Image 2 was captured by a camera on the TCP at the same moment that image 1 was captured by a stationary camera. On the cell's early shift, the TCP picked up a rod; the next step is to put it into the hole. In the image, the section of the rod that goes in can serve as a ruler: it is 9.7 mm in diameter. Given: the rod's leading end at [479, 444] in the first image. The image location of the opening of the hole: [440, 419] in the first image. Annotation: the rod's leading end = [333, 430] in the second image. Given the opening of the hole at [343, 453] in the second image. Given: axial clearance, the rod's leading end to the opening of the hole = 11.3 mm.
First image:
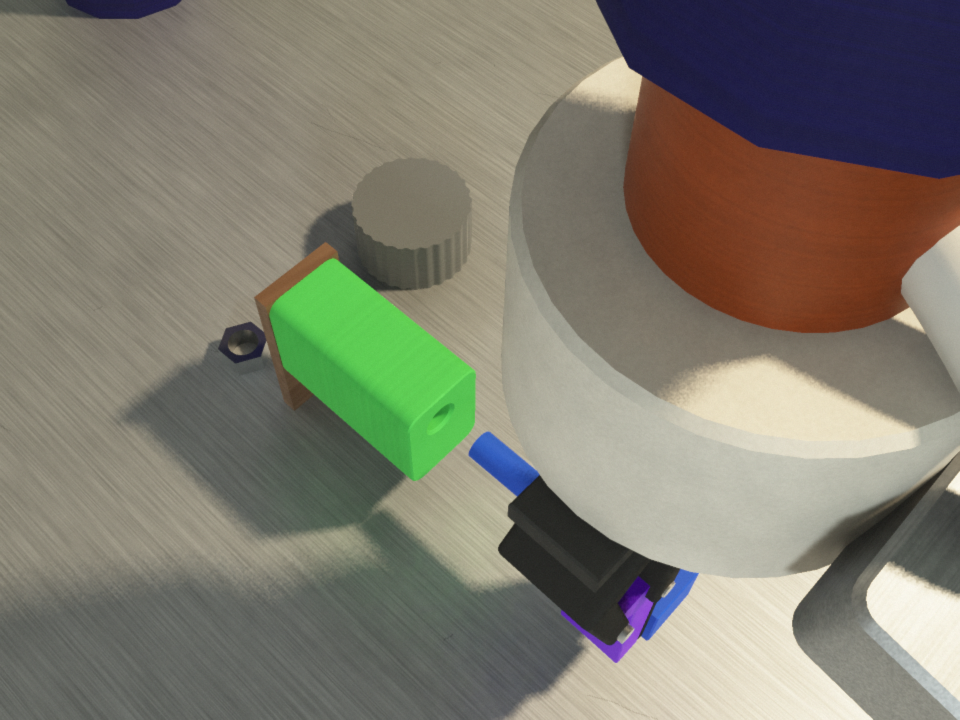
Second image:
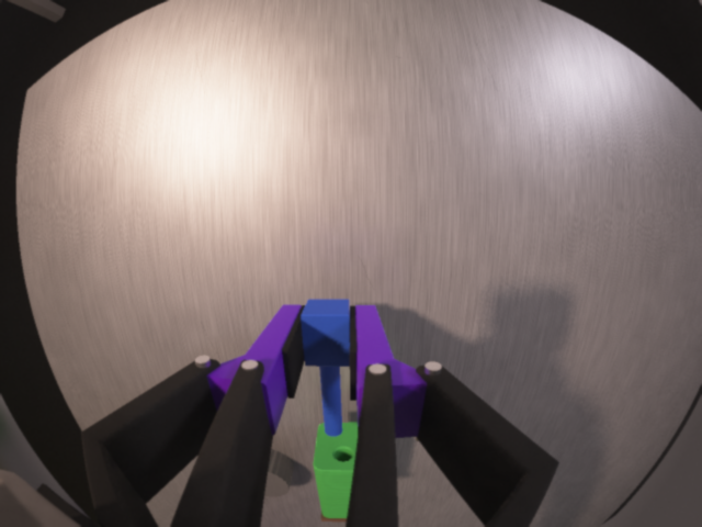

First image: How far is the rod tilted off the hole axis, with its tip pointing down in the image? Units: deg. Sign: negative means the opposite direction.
0

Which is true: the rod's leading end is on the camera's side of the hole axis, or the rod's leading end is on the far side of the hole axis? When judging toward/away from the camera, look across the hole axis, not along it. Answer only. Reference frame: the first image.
Far side
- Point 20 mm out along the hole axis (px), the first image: [489, 460]
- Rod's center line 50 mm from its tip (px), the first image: [606, 550]
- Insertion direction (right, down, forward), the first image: [-0.73, -0.58, 0.36]
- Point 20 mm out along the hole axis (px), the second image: [342, 430]
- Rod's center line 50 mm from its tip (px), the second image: [329, 355]
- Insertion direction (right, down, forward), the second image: [0.01, 0.98, 0.21]
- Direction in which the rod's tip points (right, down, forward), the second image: [0.01, 0.98, 0.21]
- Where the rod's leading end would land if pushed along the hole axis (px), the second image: [334, 443]
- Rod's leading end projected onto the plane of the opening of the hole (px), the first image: [452, 421]
